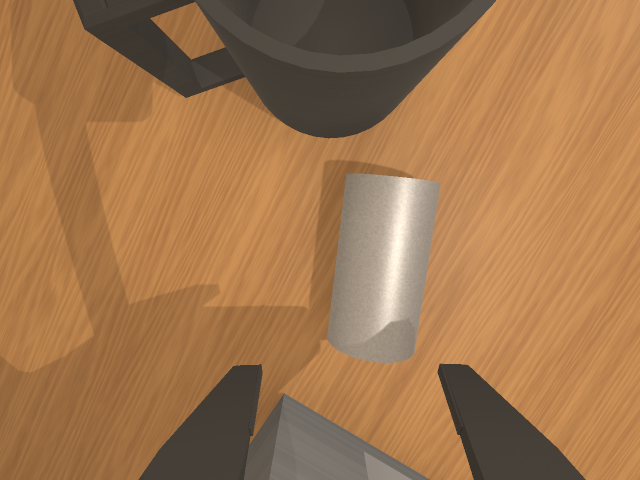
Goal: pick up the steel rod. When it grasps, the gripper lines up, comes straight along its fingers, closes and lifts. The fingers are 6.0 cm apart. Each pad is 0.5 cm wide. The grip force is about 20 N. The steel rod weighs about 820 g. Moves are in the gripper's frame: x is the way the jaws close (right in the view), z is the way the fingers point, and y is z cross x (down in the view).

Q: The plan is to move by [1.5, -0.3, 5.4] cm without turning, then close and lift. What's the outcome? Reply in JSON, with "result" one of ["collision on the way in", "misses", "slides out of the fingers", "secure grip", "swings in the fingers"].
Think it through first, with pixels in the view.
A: Open fingertips: [310, 264] and [440, 263]
Their height above the table: 2.2 cm
Way in: clear.
The fingers overlap it by 2.3 cm from their tips.
Width at the pads: 4.1 cm
Once gripped, the pads press on it about 10° from head-on.
Weight: about 820 g
Center of mass: [381, 262]
The pads can hold that.
Answer: {"result": "secure grip"}
